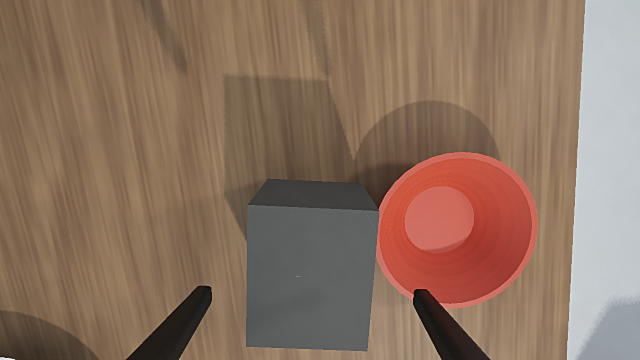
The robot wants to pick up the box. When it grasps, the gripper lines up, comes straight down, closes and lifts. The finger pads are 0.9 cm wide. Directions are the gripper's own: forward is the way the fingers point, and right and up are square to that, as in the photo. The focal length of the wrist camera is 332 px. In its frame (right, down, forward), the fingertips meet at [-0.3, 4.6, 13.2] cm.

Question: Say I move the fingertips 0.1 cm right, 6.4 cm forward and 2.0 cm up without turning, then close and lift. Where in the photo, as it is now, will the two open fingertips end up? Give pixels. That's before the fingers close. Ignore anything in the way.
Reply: [247, 204] and [386, 206]

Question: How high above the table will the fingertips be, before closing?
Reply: 3.5 cm

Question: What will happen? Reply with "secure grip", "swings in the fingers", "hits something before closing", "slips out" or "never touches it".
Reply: secure grip

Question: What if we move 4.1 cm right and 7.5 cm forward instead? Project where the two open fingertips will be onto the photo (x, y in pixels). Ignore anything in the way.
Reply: [315, 231] and [443, 233]

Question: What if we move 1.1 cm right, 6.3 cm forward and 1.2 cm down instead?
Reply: [264, 257] and [399, 259]

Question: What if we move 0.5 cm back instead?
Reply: [207, 301] and [416, 304]

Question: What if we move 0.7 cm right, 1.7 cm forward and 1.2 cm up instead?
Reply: [239, 250] and [421, 253]
